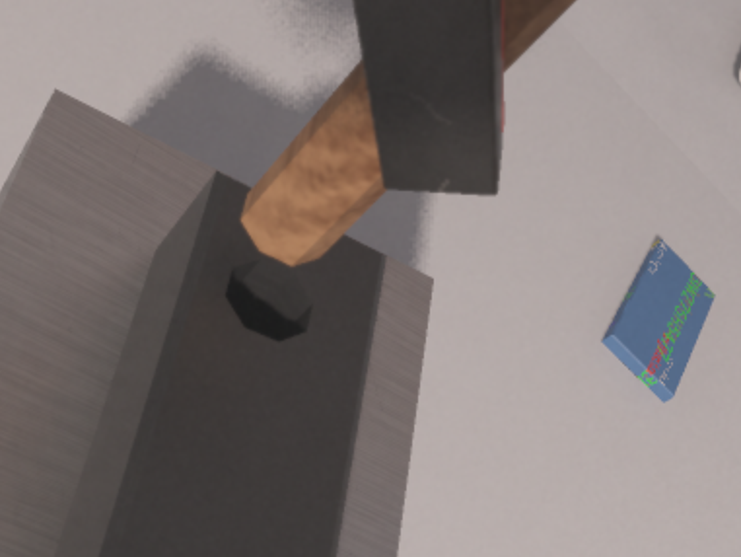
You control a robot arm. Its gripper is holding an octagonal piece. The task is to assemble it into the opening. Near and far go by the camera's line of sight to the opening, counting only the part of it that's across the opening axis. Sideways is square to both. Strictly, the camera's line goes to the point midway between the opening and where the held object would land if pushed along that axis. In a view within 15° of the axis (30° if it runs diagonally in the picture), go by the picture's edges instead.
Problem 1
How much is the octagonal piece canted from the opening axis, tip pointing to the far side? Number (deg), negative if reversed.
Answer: 0

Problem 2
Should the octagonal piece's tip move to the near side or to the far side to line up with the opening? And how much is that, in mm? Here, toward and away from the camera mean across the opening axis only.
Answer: 4.7 mm to the near side

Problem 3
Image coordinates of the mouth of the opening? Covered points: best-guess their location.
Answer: [270, 299]

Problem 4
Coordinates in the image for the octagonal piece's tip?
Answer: [283, 226]

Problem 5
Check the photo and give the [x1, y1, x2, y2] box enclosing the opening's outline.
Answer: [226, 260, 311, 340]

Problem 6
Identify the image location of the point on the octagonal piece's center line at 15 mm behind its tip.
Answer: [342, 162]

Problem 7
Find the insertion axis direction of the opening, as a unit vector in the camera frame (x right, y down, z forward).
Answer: [-0.66, 0.41, 0.63]

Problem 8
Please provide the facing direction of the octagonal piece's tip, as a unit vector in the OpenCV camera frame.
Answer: [-0.67, 0.41, 0.62]

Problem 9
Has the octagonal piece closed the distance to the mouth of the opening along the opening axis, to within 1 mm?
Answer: no

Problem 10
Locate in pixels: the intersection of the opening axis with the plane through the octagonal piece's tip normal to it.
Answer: [295, 273]

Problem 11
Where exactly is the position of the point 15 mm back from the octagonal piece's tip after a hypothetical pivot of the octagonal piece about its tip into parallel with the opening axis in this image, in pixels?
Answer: [341, 162]
